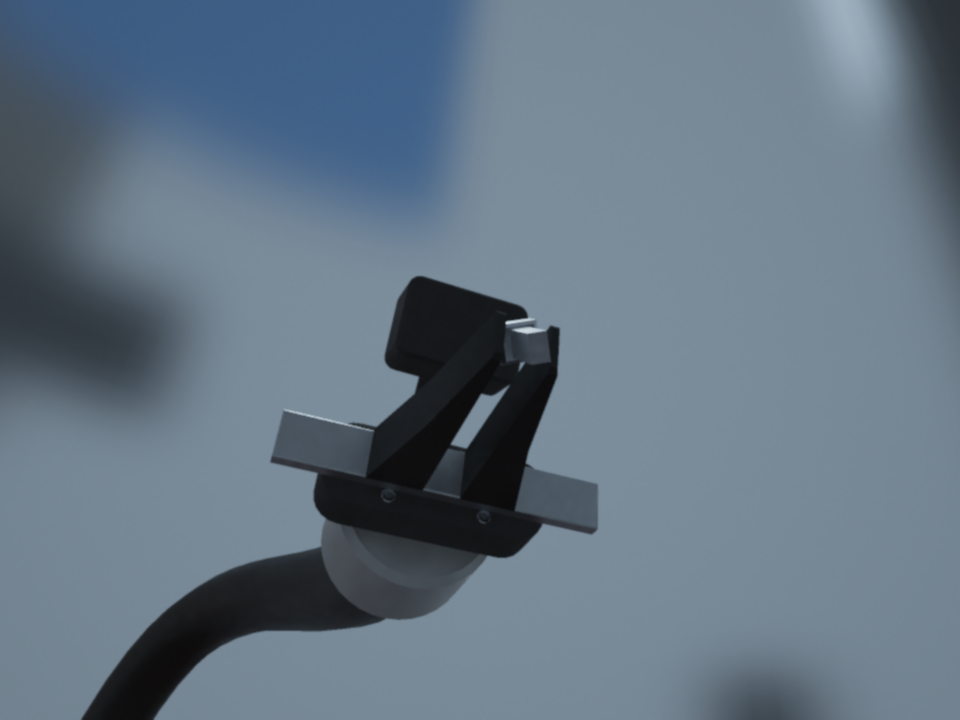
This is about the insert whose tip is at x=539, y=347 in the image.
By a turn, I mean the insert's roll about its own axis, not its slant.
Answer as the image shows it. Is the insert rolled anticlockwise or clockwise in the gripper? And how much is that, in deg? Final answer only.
23 degrees anticlockwise
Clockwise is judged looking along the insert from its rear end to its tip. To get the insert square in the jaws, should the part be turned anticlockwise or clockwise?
anticlockwise
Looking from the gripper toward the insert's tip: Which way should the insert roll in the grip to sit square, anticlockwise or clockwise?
anticlockwise
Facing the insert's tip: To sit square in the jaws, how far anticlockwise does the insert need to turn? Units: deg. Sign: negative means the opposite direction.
-23
